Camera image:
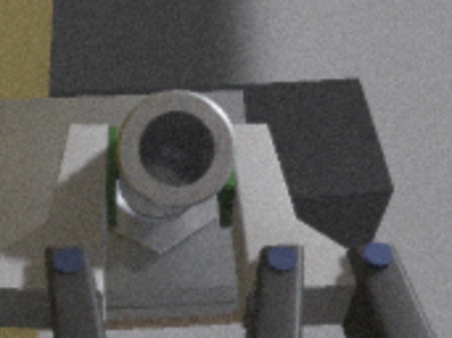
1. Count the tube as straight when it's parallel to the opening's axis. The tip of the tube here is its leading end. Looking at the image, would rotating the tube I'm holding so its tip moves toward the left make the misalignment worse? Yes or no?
Yes
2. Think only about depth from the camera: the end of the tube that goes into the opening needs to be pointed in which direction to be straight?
Toward the camera
